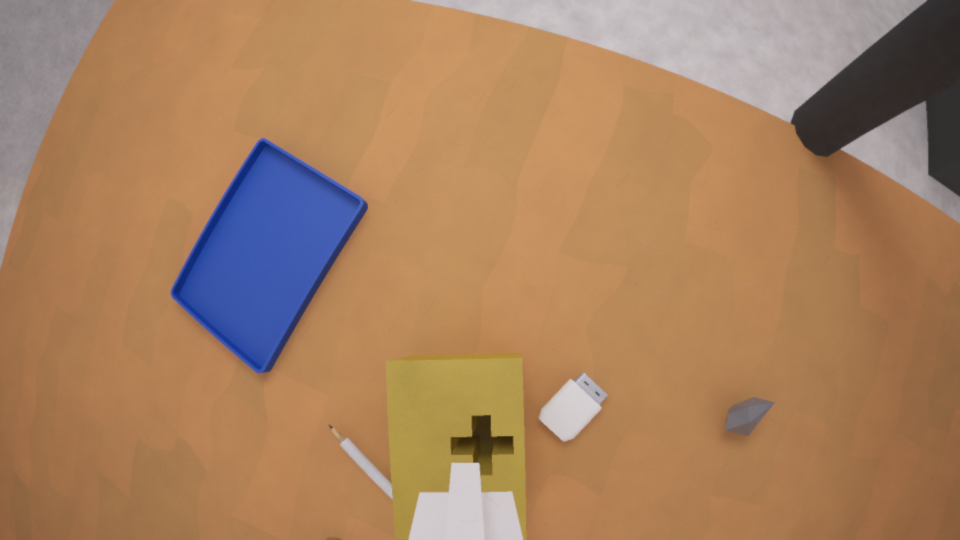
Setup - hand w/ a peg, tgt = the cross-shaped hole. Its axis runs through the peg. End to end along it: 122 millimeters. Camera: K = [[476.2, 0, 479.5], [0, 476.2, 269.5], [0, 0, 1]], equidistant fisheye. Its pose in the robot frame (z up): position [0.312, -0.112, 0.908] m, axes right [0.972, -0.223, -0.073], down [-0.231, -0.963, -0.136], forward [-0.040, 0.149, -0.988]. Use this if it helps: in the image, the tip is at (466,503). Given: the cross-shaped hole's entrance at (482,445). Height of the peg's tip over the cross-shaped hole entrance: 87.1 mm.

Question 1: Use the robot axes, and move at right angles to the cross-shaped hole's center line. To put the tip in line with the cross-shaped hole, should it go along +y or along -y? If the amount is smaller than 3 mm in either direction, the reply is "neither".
neither

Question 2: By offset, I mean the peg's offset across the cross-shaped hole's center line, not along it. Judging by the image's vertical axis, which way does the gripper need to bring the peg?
Up

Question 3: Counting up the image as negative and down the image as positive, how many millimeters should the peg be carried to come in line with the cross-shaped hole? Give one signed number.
-2 mm

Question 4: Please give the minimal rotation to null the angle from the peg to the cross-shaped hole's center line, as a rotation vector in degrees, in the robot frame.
[-7, -4, 0]

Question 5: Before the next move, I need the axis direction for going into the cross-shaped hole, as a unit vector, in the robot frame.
[0.00, 0.00, -1.00]

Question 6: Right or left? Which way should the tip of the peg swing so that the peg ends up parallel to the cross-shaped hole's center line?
Right

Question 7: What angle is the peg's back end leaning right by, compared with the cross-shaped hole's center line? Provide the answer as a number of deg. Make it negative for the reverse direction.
6

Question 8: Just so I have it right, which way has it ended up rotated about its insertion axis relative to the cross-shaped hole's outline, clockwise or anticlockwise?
Clockwise

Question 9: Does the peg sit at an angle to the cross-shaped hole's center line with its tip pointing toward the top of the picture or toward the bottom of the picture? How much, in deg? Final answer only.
5° up

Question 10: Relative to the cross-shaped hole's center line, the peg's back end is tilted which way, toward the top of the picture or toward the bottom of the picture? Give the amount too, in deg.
5° down

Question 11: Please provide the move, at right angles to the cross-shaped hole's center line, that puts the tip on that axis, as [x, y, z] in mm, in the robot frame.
[0.4, 2.0, 0.0]
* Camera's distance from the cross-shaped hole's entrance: 26.6 cm
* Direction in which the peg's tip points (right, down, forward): [-0.03, 0.04, 1.00]
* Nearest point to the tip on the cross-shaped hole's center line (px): (465,498)
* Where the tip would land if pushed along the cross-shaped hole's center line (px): (482,449)
